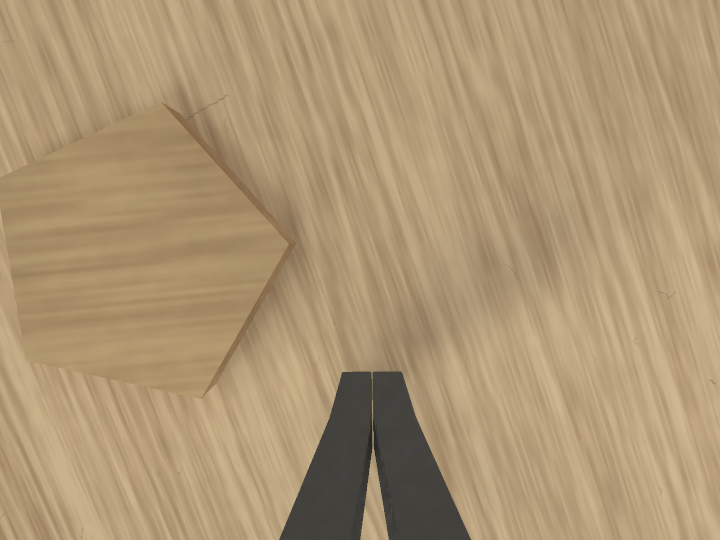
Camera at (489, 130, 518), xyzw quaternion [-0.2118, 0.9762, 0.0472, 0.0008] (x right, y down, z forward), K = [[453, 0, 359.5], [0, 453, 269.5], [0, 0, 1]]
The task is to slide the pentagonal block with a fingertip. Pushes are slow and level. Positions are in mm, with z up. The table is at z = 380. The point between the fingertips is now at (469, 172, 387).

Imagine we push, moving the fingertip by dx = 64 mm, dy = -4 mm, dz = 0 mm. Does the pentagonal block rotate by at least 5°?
No.

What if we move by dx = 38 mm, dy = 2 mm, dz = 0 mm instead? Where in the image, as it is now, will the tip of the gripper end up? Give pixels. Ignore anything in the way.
(252, 338)

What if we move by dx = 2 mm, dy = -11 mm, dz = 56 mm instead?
(387, 437)

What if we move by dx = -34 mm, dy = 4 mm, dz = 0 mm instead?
(471, 444)
